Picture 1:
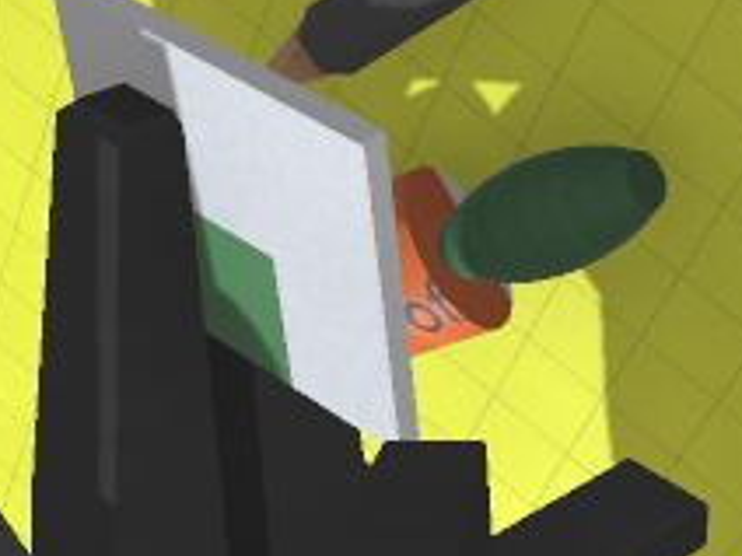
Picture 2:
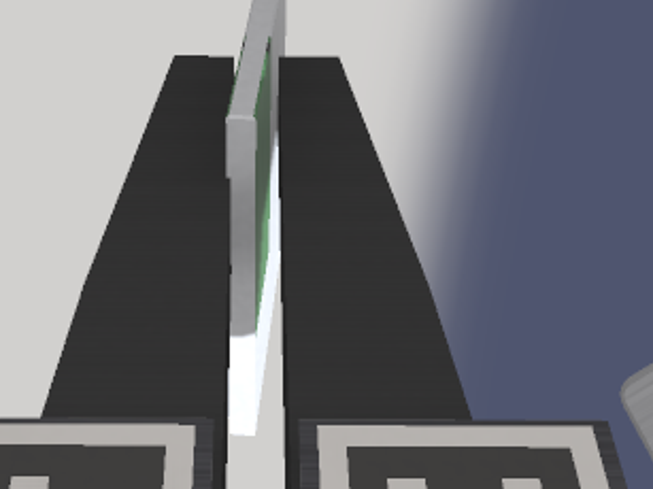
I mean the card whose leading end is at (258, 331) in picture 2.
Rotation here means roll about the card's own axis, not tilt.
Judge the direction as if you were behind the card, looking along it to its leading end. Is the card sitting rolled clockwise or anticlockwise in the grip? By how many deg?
Clockwise, 6°

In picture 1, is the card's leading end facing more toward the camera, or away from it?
Toward

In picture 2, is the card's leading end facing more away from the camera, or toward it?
Away
